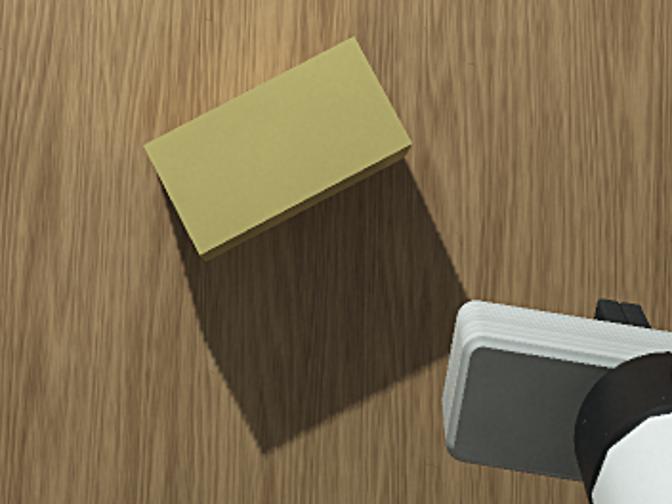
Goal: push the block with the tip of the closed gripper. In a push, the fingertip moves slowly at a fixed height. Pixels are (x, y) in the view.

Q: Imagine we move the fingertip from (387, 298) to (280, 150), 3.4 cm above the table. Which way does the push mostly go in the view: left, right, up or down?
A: up

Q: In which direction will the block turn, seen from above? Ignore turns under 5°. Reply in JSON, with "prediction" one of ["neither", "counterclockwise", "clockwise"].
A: {"prediction": "neither"}
